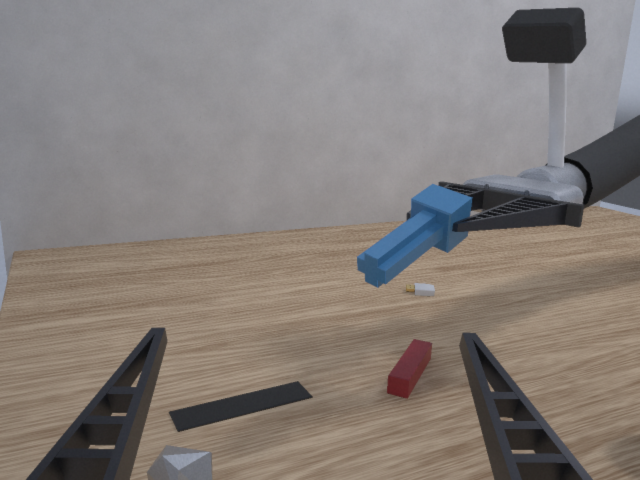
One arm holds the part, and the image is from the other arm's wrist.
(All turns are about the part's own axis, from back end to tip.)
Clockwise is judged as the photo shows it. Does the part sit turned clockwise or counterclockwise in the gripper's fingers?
Clockwise
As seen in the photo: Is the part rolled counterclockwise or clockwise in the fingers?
Clockwise
